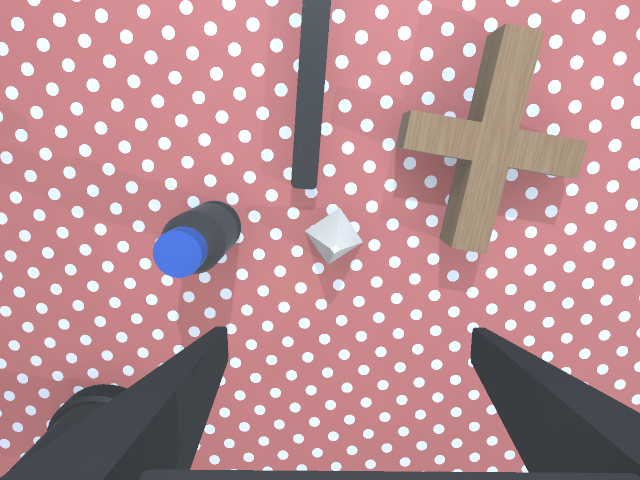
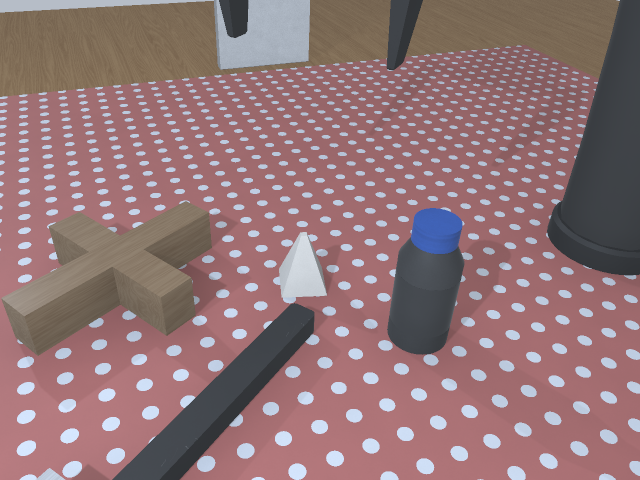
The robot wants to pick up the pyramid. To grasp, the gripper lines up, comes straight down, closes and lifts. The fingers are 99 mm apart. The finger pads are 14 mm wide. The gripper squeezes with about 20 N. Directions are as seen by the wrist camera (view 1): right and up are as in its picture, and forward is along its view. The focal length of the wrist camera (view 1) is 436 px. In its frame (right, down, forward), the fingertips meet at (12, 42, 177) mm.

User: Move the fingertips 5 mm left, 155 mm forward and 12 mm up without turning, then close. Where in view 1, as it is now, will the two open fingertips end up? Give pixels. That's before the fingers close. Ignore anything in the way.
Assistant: (264, 278) and (394, 278)

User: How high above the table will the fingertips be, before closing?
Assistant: 12 mm

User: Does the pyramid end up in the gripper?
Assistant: No
